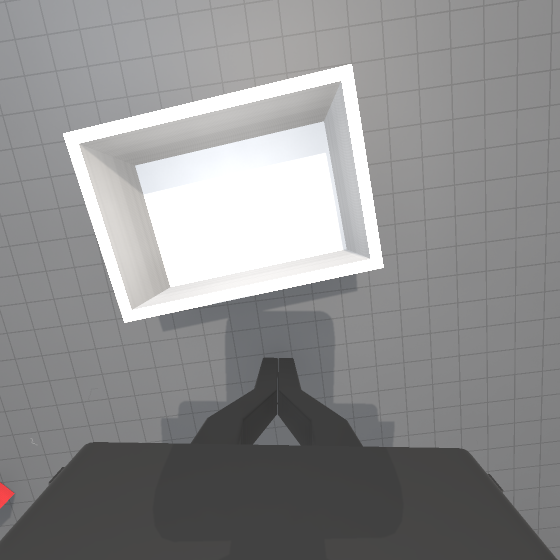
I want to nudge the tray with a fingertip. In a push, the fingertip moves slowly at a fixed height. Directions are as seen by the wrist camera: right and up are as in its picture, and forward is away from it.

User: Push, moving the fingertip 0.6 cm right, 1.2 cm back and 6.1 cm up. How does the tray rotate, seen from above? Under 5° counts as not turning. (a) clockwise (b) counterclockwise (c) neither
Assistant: b
